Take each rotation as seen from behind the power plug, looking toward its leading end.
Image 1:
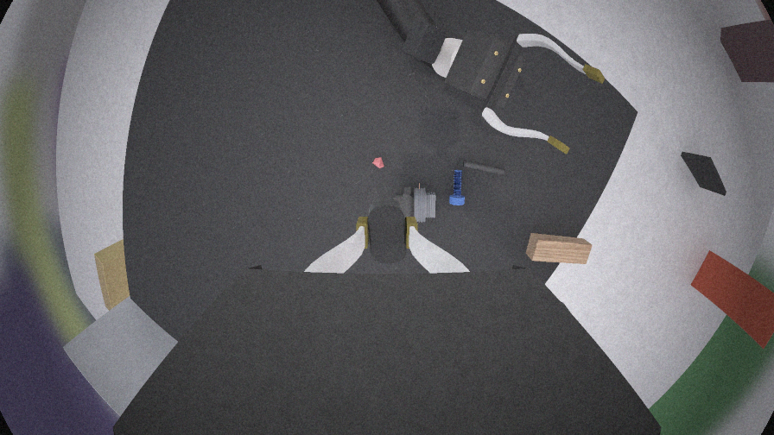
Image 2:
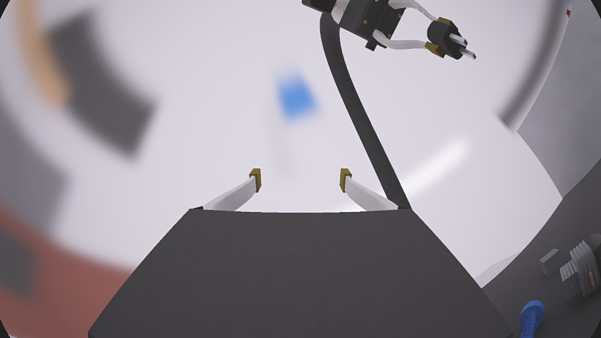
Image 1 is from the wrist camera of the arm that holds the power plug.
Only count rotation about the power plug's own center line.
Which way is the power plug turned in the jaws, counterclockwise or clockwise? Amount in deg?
counterclockwise, 4°
